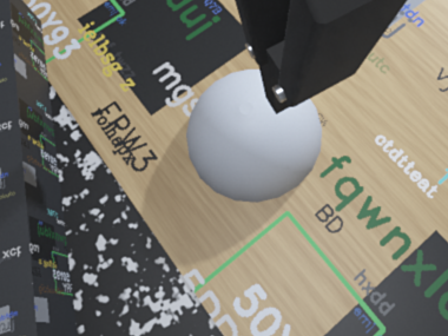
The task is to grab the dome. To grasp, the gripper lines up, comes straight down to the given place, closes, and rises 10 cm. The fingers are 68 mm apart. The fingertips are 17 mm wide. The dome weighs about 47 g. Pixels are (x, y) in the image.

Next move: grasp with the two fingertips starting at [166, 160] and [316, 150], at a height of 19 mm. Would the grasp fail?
Yes.
